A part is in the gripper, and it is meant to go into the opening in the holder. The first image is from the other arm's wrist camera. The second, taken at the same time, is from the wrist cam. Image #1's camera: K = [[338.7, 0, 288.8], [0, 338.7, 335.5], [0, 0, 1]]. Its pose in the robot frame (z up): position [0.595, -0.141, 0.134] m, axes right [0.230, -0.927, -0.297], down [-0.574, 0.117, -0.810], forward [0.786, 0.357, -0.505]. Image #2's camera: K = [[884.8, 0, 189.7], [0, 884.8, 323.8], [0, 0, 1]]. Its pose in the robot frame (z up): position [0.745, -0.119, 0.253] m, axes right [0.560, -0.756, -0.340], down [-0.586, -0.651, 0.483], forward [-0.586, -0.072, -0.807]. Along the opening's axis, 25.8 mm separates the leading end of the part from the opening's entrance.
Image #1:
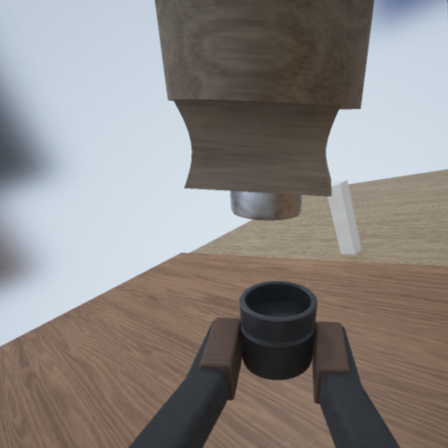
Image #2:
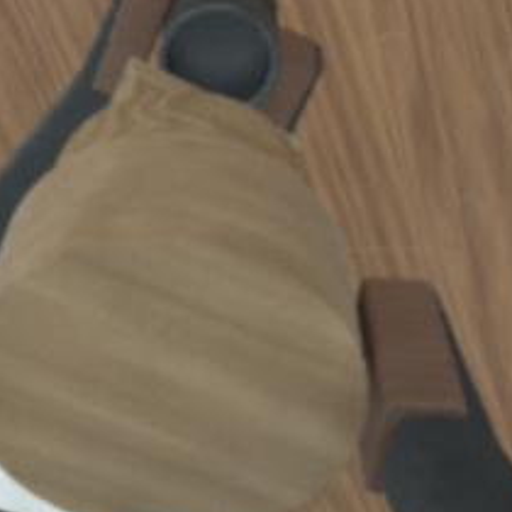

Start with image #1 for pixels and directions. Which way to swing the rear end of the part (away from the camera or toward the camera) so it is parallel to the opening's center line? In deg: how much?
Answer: Toward, 3.8°
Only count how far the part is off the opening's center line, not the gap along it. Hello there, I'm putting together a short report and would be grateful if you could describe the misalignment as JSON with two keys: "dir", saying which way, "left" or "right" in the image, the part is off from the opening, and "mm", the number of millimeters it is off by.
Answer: {"dir": "left", "mm": 3.4}
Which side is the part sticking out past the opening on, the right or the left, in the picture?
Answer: left
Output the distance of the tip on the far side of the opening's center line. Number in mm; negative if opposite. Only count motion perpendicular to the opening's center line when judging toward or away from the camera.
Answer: -2.8
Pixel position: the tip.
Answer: (266,212)
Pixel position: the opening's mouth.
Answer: (278,298)
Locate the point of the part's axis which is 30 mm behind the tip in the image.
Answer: (266,52)
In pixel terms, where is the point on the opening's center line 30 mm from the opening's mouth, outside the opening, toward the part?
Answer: (280,191)
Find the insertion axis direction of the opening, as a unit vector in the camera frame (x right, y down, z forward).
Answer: [-0.04, 0.80, 0.60]
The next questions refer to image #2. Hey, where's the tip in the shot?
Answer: (186,144)
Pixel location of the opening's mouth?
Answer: (217,65)
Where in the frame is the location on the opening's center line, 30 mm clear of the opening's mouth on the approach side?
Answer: (210,150)
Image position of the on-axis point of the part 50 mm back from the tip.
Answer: (170,334)
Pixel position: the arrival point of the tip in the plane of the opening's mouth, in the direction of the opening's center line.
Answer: (195,73)
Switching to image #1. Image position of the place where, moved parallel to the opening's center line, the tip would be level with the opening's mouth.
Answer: (266,303)
